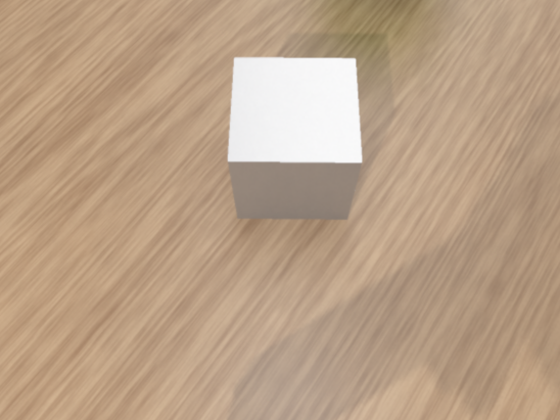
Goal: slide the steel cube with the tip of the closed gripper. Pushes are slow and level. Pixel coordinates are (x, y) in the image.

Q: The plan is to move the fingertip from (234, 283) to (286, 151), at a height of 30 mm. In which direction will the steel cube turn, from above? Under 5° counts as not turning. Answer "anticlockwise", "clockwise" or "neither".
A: neither
